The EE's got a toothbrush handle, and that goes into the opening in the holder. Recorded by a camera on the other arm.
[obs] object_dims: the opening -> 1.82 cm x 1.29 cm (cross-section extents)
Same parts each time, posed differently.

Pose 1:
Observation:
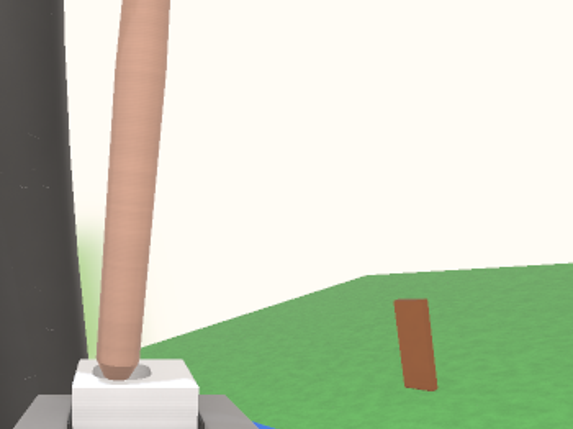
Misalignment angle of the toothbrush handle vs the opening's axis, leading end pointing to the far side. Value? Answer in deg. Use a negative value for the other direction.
6.5
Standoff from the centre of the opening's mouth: 0.07 cm

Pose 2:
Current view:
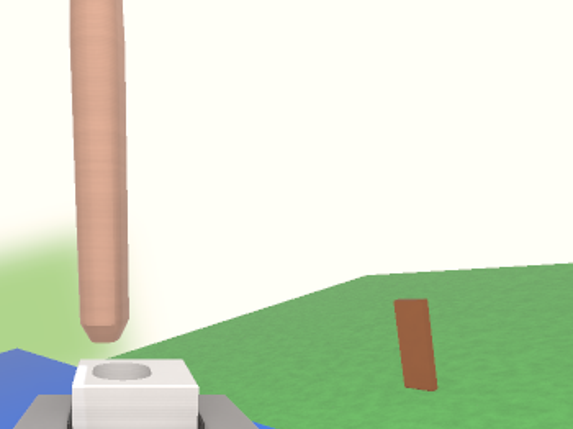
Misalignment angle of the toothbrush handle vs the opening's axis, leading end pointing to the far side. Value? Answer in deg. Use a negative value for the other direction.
0.2
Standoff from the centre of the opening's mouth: 0.75 cm

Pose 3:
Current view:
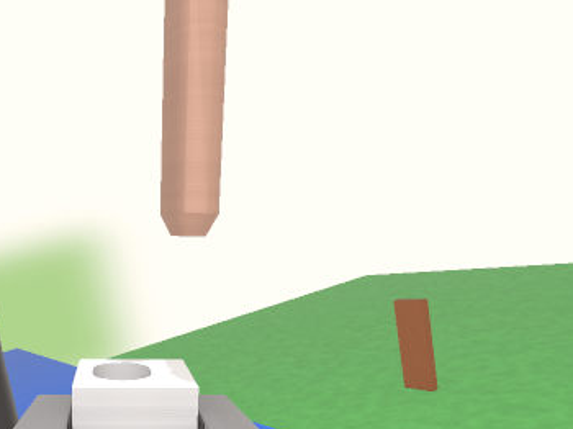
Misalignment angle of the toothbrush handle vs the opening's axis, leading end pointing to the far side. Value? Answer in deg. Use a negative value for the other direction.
0.0
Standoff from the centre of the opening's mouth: 2.91 cm
